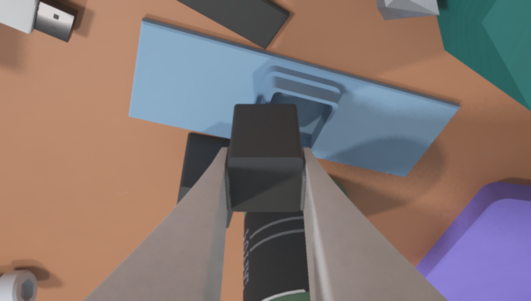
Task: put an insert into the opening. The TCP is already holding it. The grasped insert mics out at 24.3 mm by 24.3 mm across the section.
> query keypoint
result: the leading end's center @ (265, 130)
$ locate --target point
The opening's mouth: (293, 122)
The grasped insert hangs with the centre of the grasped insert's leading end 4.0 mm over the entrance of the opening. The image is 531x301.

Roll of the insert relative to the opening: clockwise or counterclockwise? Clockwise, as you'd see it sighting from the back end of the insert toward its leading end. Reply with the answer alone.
Counterclockwise
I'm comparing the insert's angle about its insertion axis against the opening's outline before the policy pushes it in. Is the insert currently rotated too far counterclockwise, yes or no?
Yes.
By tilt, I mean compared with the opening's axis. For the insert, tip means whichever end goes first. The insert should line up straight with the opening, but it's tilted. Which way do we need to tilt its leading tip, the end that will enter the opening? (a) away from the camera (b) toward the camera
b
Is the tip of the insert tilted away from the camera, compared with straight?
Yes
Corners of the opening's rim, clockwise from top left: (274, 90), (334, 106), (310, 150), (255, 137)
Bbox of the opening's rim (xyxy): [255, 90, 334, 150]
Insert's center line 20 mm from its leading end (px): (265, 161)
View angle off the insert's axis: 34°
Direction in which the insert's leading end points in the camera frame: [0.00, -0.60, 0.80]
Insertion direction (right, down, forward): [-0.03, -0.69, 0.73]
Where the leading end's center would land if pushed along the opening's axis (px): (265, 123)
